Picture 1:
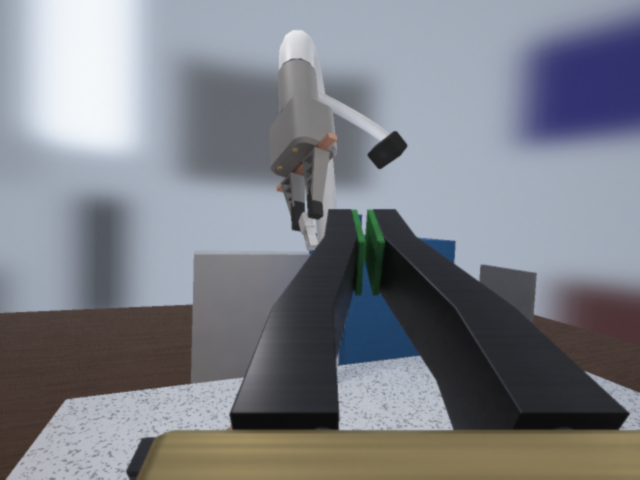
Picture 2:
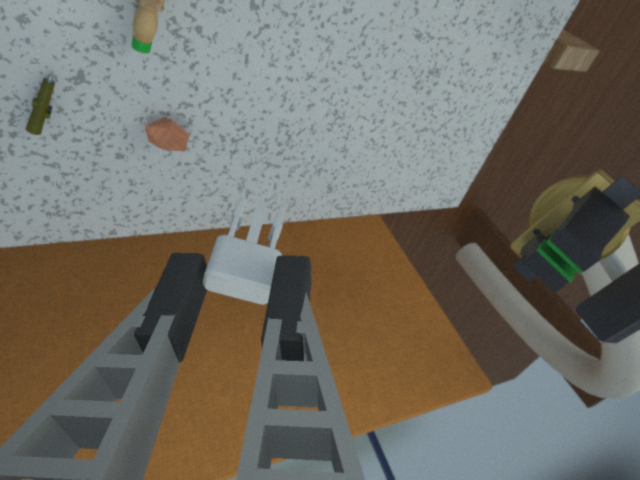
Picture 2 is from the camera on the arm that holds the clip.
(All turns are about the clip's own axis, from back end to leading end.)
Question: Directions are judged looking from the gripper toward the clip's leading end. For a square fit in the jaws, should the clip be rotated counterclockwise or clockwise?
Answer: Counterclockwise

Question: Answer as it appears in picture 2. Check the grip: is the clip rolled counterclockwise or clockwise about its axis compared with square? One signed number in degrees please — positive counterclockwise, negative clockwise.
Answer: -19

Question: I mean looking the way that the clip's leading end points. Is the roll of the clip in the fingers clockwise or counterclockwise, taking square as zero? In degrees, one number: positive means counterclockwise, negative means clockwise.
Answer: -19
